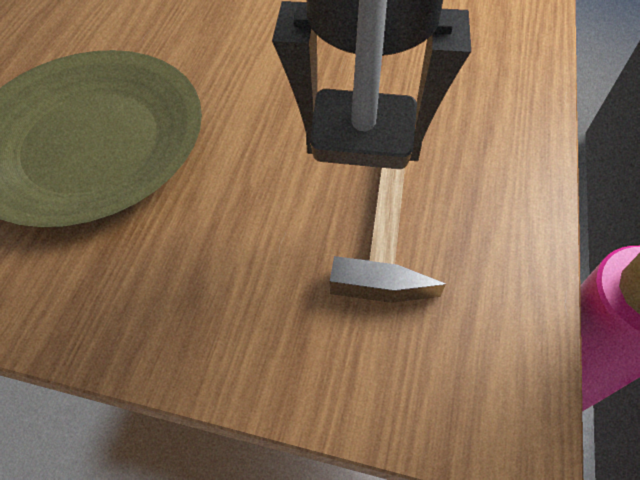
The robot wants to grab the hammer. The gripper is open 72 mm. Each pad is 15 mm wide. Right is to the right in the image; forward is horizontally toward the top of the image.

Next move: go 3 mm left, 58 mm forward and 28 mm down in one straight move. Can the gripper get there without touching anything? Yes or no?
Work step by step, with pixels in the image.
Path of the gripper's tip: [362, 149] to [355, 123]
Height above the table: 81 mm to 53 mm
Nothing is in the way.
Answer: Yes
